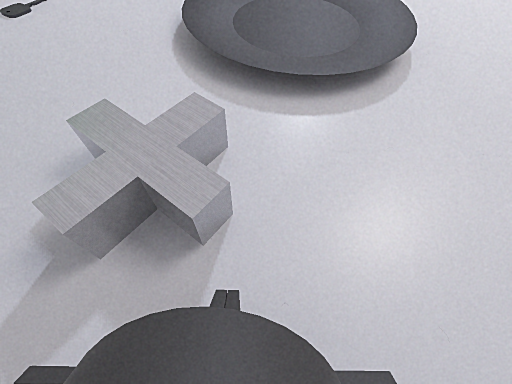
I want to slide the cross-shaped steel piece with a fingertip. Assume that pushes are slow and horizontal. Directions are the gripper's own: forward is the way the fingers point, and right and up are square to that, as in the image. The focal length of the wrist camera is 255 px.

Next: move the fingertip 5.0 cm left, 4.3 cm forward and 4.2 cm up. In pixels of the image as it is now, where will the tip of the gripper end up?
[149, 189]

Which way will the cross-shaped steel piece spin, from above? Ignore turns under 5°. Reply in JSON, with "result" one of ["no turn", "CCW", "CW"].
{"result": "no turn"}

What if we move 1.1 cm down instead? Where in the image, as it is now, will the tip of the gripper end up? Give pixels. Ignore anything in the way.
[227, 322]
